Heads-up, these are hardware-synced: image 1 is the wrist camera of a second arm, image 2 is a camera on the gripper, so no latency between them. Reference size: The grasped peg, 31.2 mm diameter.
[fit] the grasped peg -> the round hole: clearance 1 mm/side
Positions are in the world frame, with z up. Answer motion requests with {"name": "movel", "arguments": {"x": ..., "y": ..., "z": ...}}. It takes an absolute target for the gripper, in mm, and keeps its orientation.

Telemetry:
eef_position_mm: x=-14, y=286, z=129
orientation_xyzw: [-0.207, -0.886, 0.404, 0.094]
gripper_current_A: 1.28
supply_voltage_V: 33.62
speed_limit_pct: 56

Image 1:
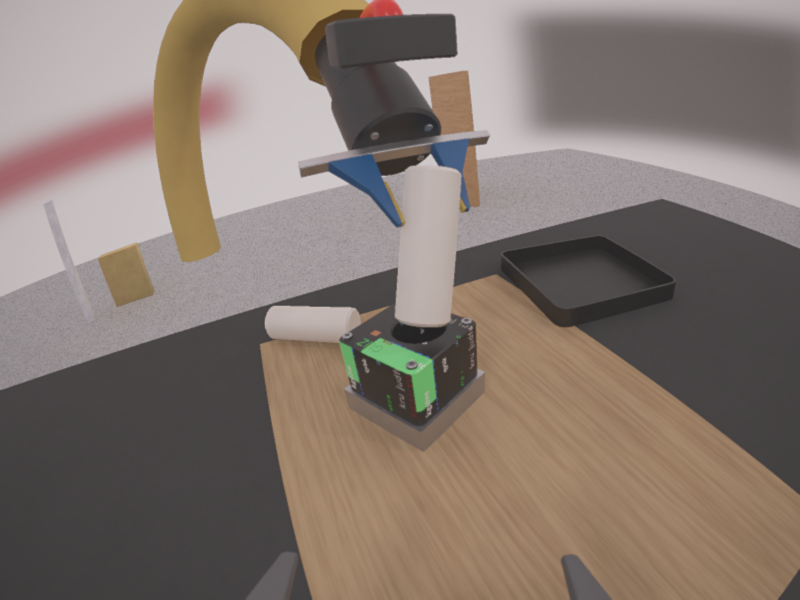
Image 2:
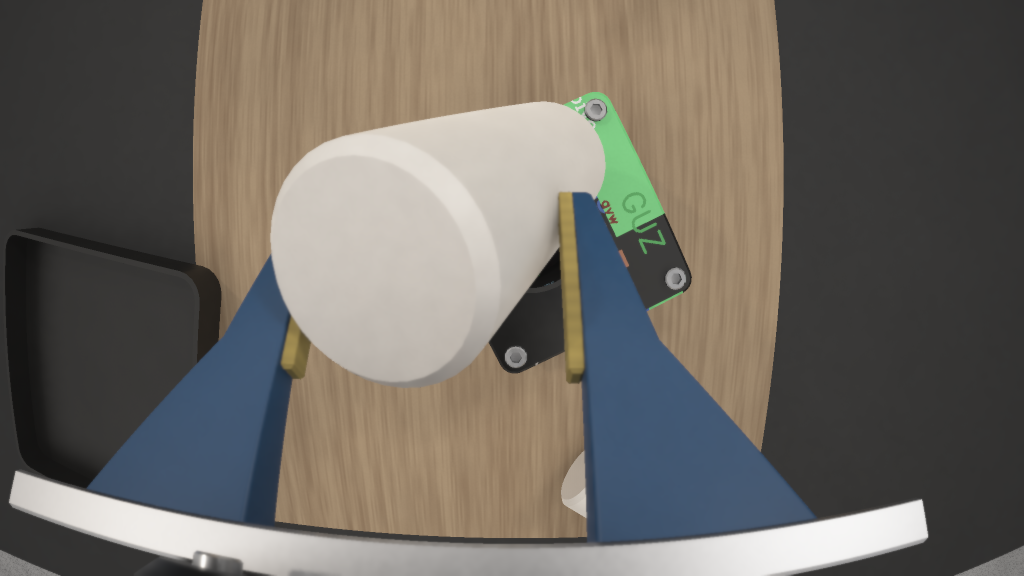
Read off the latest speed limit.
56%
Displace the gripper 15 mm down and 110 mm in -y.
{"name": "movel", "arguments": {"x": -14, "y": 176, "z": 114}}
